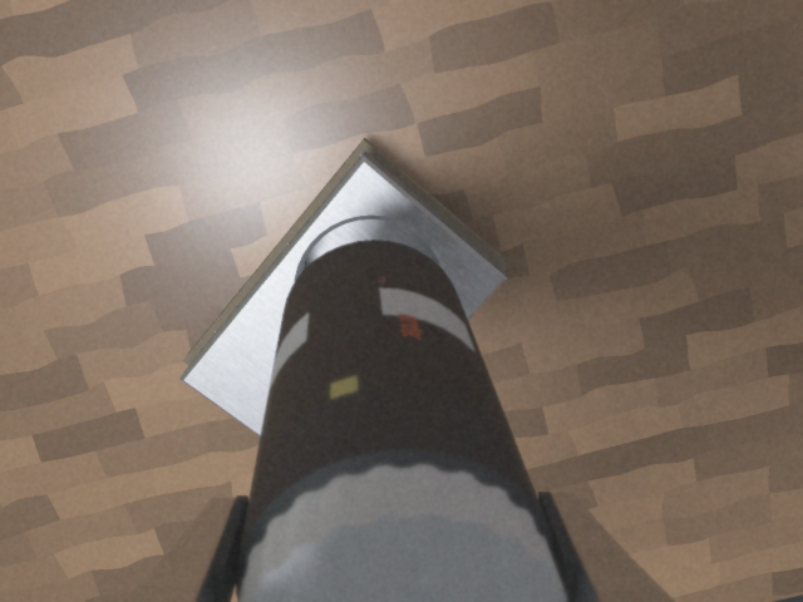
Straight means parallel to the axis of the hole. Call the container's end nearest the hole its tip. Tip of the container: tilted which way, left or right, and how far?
3° to the left
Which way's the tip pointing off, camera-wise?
Toward the camera.
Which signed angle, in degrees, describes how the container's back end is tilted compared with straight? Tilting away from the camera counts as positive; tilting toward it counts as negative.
+6°
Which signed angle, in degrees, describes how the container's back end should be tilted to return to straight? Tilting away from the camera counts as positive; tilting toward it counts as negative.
-6°
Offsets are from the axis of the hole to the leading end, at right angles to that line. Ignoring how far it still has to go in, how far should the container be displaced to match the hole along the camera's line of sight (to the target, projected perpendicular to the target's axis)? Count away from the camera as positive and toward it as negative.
+8.1 mm
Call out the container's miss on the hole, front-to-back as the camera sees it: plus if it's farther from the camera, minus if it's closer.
-8.1 mm
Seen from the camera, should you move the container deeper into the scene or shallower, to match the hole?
Deeper
